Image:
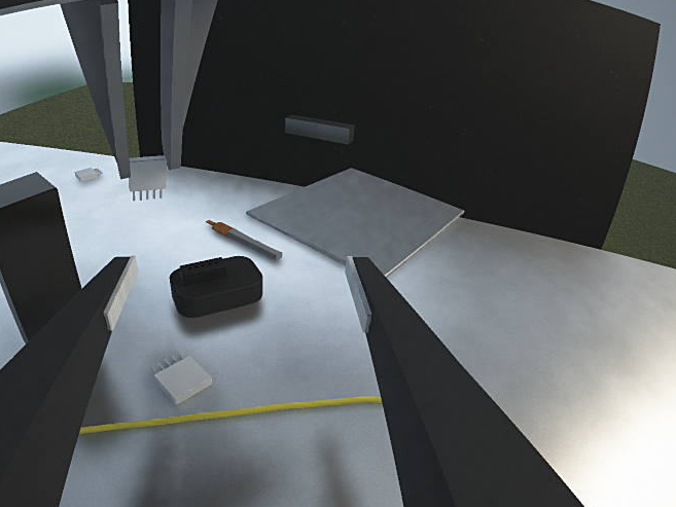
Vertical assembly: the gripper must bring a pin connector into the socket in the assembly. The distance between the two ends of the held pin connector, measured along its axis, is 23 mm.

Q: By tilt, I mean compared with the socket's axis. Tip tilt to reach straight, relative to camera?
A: 5° toward the camera.
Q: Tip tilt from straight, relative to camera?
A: 5° away from the camera.
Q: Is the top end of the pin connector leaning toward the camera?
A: Yes
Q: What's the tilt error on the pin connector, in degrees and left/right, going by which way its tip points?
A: 6° left
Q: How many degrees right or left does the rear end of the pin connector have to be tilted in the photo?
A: 6° left.
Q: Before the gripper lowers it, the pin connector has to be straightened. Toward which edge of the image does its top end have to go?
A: Left
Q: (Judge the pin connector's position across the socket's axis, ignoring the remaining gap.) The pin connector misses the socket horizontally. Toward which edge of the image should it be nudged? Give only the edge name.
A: right
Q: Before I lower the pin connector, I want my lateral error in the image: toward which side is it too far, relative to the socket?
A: The left.
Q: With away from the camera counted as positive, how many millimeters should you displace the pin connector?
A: -22 mm
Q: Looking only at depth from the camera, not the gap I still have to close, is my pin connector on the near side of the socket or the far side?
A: It's on the far side.
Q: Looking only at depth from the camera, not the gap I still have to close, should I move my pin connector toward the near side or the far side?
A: Toward the near side.
